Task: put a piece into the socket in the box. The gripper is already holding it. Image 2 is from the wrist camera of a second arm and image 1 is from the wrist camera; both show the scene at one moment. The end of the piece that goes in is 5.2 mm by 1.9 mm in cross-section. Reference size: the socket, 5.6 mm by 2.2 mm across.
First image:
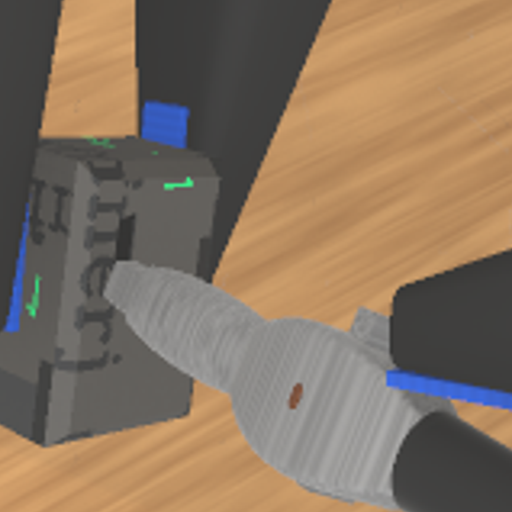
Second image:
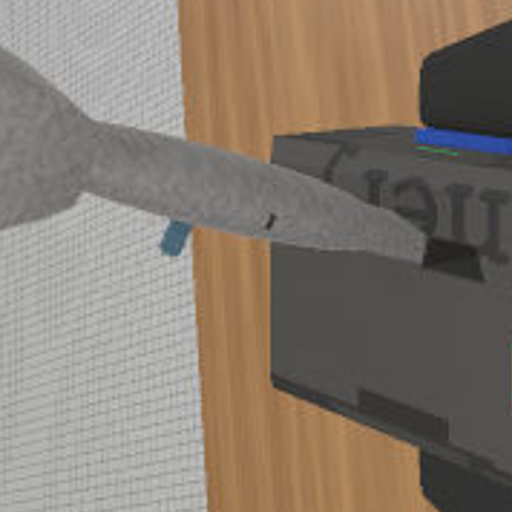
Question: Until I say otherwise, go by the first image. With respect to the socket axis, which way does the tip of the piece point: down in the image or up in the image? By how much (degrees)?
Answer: up, 5°
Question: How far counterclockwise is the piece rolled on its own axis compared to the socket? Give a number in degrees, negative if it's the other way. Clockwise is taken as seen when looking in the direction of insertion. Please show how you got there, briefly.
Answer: Across its tip, its midline runs from [107, 303] to [126, 257]
Matched to the socket, that would run from [113, 304] to [119, 256]
So it's rolled about 18° clockwise
Final answer: -18
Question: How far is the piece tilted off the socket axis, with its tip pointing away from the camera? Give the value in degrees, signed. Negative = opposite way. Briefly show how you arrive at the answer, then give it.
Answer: If it were straight, the piece would be seen about 46° from end-on
It's seen about 30° from end-on
Its rear end leans 46 - 30 = 16° towards the camera, so its tip points away from the camera
Final answer: 16
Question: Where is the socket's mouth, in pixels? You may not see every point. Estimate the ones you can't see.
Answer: [125, 240]
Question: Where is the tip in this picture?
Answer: [116, 280]
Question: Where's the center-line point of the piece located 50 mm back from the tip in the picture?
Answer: [420, 458]
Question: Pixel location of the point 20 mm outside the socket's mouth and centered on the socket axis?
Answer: [269, 289]
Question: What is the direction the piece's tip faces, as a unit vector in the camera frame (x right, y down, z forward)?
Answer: [-0.49, -0.13, 0.86]
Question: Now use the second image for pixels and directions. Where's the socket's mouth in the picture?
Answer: [452, 258]
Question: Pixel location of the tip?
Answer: [405, 234]
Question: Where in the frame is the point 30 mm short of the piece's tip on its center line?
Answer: [48, 146]
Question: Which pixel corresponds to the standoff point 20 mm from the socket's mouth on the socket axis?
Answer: [219, 303]
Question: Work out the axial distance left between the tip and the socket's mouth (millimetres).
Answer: 0.5 mm
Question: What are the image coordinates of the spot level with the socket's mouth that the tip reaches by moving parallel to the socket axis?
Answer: [410, 234]
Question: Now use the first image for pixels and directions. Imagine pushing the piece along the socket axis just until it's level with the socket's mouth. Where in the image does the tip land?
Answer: [113, 279]
